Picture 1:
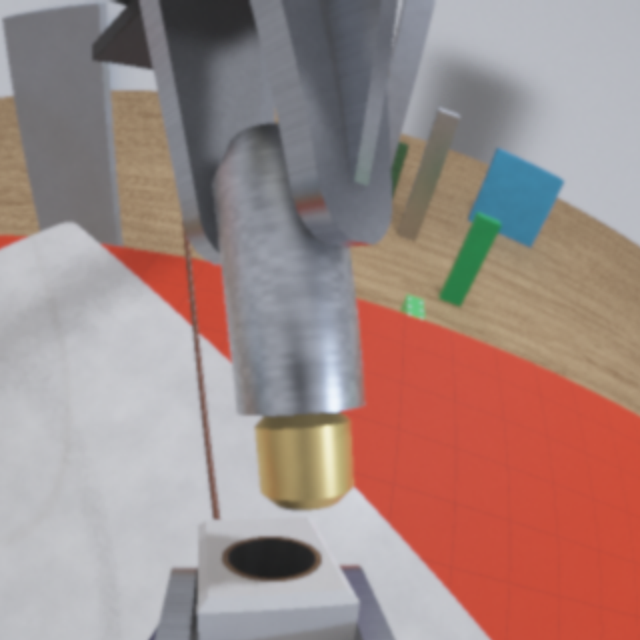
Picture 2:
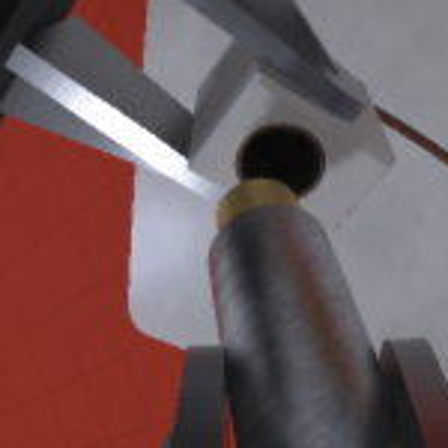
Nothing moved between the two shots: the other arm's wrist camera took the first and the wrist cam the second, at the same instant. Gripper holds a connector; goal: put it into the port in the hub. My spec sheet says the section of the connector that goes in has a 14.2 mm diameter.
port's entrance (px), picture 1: (271, 556)
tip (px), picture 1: (307, 501)
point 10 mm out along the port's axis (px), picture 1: (273, 499)
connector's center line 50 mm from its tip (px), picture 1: (274, 174)
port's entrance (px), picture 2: (280, 164)
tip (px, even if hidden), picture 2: (256, 209)
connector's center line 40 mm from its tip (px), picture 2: (303, 380)
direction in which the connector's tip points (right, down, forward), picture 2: [-0.12, -0.52, 0.84]
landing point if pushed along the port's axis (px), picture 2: (255, 178)
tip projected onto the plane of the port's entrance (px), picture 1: (304, 561)
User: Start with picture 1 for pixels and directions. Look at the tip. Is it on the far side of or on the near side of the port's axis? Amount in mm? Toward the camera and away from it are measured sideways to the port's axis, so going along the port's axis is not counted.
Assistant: near side, 1.1 mm
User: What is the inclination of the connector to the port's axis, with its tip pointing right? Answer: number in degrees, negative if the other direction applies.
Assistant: 5
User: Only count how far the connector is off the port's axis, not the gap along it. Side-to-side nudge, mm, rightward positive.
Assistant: -5.2 mm
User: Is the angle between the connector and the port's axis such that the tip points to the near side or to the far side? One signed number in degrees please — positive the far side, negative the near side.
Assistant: -4
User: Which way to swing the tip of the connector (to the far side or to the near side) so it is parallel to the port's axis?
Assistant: far side
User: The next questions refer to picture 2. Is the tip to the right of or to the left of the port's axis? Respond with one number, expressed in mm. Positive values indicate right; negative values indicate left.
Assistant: -4.7
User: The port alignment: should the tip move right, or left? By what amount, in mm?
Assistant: right, 4.7 mm
